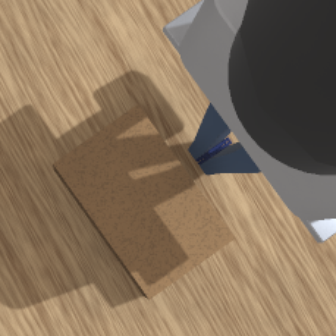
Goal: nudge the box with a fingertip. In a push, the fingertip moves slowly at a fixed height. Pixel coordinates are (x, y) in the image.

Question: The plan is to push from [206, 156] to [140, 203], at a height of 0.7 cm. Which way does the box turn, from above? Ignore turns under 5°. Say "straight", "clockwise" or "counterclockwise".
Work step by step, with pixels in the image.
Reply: In the image, it goes mostly left.
The center of mass is at [140, 202].
The push's line passes through the center of mass.
Pushing left, through the center of mass, slides it with almost no turn.
Answer: straight
